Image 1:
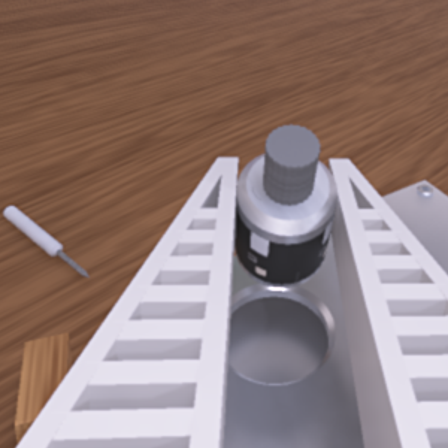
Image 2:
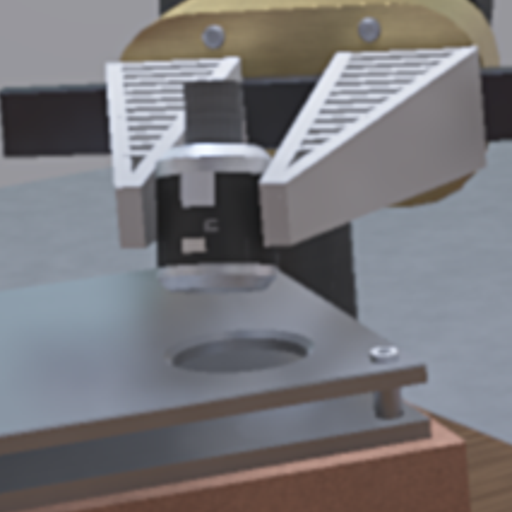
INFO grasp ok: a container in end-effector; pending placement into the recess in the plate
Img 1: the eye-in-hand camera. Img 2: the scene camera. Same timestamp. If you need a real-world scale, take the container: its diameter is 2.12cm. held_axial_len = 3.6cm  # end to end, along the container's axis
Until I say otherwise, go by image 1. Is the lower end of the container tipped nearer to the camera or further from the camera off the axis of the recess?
further

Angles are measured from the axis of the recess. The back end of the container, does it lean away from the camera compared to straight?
No

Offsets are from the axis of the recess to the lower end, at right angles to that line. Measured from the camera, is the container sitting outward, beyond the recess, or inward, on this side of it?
Outward

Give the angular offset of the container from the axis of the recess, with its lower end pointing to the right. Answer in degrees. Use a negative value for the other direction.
-2

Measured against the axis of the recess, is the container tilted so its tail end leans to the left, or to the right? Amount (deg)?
2° right

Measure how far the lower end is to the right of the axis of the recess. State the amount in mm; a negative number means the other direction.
0.0
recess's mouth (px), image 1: (275, 328)
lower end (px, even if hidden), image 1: (280, 248)
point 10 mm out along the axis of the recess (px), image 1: (277, 293)
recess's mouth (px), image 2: (239, 350)
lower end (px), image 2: (217, 290)
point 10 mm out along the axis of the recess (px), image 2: (234, 295)
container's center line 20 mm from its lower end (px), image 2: (214, 175)
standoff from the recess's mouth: 13.6 mm
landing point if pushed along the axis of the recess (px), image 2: (223, 366)
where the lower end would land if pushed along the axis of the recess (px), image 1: (277, 293)
